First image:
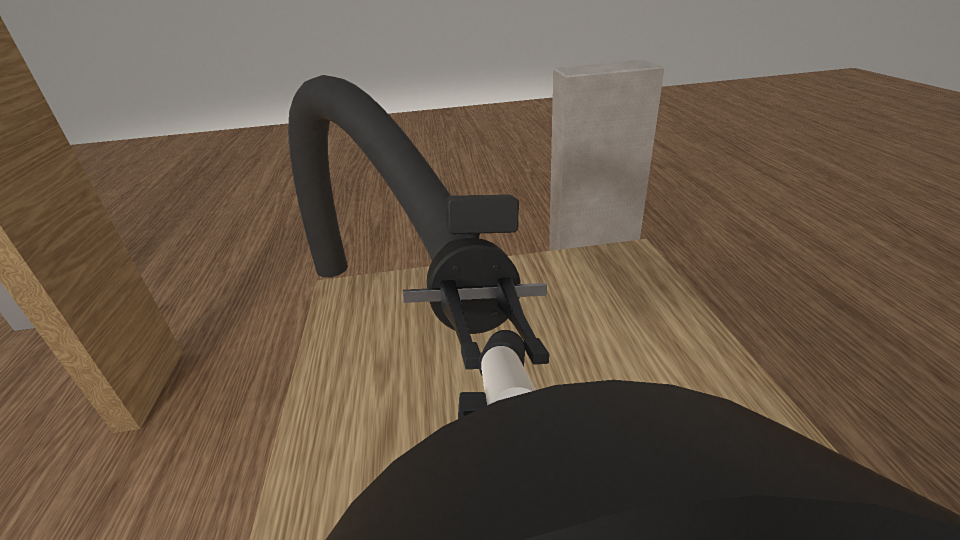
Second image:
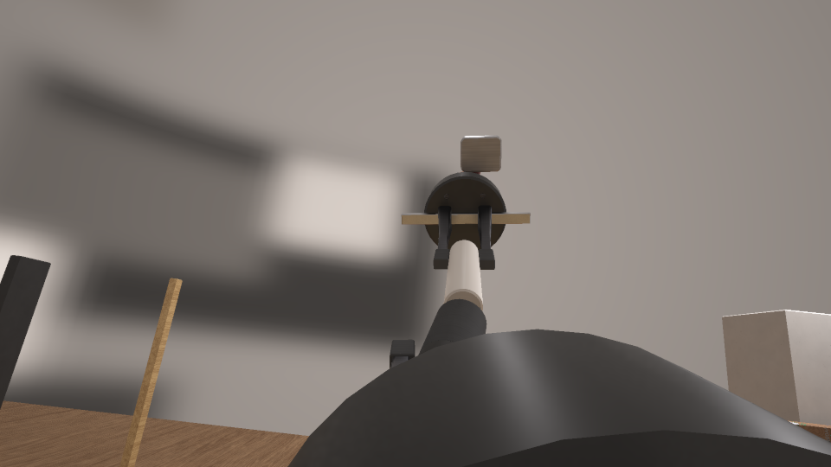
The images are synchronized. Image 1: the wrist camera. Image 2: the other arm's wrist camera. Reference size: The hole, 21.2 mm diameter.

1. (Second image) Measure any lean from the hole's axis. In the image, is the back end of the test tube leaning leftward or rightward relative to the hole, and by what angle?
Leftward, 7°
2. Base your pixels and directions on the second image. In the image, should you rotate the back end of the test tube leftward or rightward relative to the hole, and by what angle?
Rightward, 7°
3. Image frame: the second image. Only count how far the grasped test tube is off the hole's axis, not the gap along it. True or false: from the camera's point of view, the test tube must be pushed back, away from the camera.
True
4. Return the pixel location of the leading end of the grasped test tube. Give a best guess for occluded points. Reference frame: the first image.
[500, 364]
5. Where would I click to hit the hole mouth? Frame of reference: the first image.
[501, 364]
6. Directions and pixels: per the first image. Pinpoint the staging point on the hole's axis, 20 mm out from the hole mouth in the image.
[498, 373]
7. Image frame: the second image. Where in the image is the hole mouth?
[461, 322]
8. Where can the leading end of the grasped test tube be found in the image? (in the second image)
[463, 307]
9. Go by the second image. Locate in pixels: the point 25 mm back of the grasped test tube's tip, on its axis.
[463, 288]
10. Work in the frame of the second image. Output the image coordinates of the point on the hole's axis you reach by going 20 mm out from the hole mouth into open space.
[466, 304]
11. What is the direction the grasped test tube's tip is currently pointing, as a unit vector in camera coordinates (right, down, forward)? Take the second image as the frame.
[-0.12, 0.28, -0.95]
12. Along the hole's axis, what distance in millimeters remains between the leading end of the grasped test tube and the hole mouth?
11.3 mm
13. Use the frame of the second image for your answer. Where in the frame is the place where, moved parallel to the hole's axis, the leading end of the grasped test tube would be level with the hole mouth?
[459, 317]
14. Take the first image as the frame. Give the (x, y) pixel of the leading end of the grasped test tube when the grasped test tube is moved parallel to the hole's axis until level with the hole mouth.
[502, 360]
